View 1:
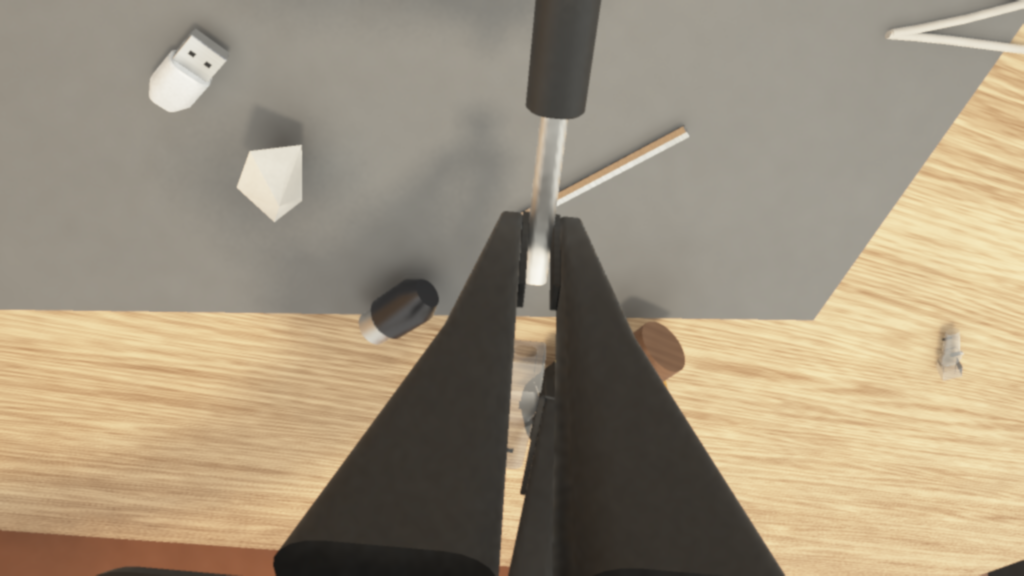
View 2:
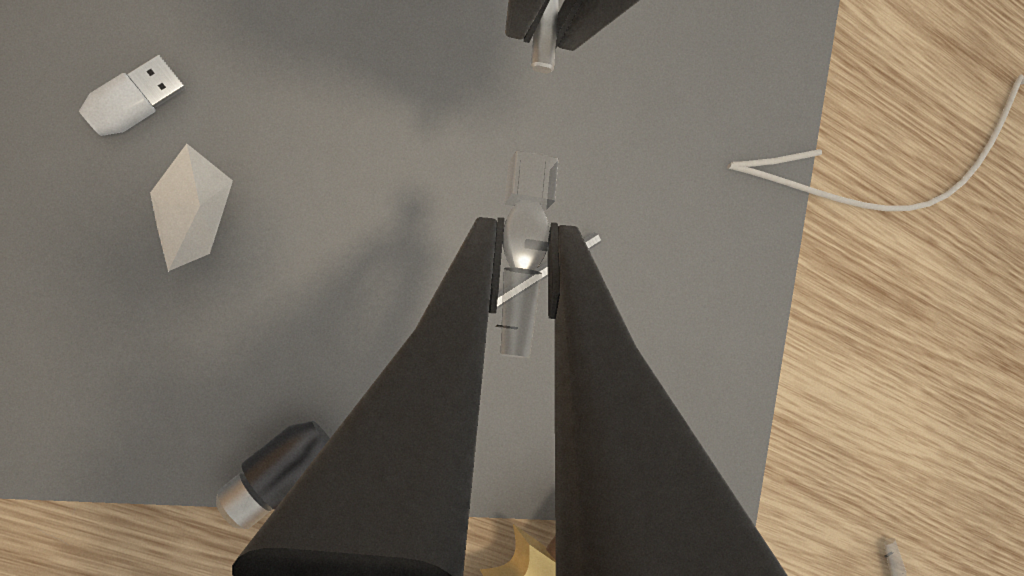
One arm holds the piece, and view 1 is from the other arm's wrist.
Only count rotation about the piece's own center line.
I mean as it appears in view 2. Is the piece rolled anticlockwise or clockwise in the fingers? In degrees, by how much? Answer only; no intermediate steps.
clockwise, 10.4°
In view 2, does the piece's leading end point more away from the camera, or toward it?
away
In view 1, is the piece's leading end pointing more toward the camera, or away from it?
toward
